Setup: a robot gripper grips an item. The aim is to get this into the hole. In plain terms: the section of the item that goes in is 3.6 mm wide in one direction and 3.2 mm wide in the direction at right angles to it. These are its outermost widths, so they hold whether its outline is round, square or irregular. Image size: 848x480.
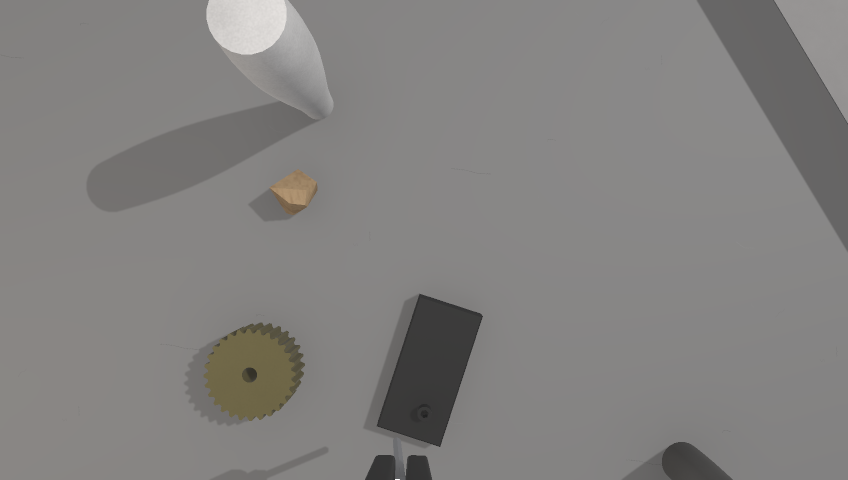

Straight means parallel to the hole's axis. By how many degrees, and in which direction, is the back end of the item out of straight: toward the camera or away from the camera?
8°, toward the camera
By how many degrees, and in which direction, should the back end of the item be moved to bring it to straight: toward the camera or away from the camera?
8°, away from the camera
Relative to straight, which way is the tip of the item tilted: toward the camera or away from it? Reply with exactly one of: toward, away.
away
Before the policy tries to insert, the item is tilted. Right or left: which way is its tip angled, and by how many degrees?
Left, 3 degrees
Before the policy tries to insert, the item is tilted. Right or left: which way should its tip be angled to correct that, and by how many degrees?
Right, 3 degrees
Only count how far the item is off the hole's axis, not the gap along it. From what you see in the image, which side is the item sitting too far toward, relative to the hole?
The left
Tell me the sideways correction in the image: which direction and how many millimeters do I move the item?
Right, 11.4 mm
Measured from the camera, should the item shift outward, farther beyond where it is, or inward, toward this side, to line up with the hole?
Inward
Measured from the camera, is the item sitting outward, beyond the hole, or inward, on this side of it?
Outward
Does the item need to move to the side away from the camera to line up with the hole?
No
